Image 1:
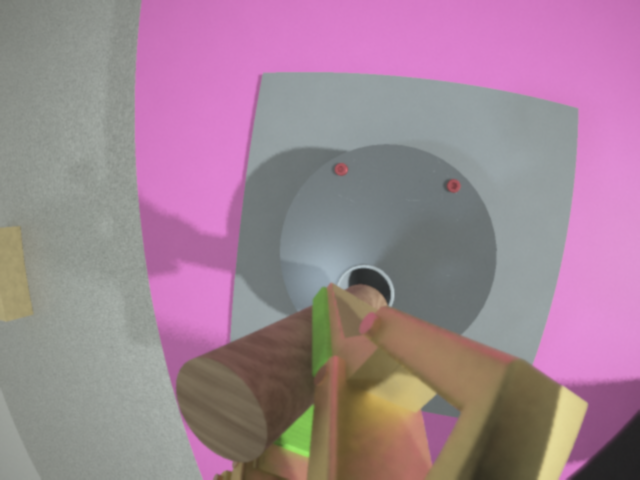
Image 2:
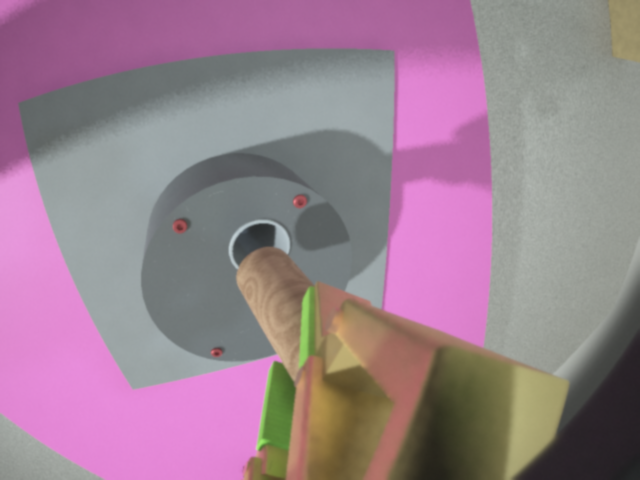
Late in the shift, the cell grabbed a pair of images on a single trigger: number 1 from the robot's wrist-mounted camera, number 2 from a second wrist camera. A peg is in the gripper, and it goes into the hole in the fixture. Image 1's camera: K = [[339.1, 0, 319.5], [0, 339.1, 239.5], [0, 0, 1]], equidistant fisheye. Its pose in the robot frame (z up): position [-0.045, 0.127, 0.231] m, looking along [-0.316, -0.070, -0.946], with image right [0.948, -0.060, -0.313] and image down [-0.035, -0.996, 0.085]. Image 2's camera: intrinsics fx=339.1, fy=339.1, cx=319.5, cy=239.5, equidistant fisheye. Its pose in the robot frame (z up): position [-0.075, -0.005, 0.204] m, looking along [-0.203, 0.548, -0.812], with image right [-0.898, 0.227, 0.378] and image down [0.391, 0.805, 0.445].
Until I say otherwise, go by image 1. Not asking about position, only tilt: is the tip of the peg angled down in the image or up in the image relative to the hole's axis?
Down
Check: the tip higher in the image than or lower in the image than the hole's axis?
Lower
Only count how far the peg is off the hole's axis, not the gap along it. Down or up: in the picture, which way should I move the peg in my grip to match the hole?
up
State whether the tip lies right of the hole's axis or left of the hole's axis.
Right
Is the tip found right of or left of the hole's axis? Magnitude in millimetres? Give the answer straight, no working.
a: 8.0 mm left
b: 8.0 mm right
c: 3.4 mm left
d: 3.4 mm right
d
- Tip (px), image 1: [361, 312]
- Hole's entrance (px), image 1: [364, 294]
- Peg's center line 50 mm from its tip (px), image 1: [315, 346]
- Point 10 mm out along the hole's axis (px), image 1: [360, 298]
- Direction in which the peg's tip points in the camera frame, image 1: [0.42, -0.04, 0.91]
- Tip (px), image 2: [264, 273]
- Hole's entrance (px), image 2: [260, 249]
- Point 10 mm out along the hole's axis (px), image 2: [265, 258]
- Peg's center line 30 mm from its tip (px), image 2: [293, 314]
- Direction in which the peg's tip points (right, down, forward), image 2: [-0.48, -0.44, 0.76]
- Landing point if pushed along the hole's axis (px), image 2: [252, 247]
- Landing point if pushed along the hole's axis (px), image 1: [370, 299]
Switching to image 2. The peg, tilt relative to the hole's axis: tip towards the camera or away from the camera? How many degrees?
Towards, 3°
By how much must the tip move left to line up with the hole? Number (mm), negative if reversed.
-3.1
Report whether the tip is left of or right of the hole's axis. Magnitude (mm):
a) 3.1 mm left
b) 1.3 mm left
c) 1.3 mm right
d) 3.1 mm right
a
